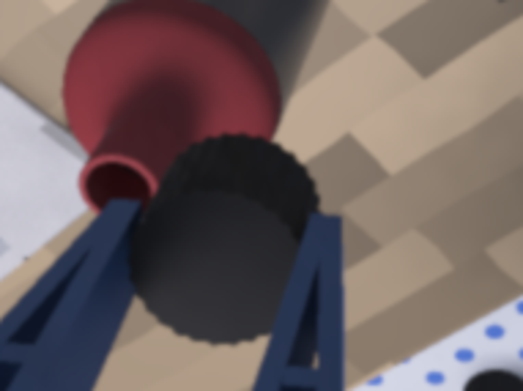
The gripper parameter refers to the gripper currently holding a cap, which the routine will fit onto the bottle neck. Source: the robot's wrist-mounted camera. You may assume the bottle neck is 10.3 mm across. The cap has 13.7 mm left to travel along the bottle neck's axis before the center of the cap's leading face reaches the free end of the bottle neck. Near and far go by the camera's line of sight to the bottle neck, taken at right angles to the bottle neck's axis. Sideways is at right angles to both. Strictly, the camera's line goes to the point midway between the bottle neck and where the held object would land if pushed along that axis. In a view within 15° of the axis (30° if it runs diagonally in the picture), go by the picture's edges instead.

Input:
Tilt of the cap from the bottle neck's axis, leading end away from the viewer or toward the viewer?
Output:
Away
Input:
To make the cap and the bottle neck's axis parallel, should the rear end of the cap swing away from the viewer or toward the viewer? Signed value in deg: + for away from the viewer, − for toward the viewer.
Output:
8
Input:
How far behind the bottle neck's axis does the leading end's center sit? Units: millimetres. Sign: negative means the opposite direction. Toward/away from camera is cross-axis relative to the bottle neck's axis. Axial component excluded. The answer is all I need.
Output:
-16
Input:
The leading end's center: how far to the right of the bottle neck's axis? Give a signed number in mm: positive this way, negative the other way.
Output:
13
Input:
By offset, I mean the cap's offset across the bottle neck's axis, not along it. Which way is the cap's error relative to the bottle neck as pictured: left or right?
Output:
Right
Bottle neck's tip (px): [118, 190]
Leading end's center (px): [240, 206]
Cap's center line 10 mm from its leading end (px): [222, 253]
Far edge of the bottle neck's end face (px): [104, 220]
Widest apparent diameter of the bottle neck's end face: 85 px
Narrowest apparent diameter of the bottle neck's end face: 66 px
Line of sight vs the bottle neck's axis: 39°
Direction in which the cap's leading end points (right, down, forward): [0.04, -0.35, 0.93]
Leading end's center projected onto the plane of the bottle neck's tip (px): [268, 139]
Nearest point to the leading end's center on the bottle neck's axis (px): [78, 259]
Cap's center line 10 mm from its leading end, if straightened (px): [216, 263]
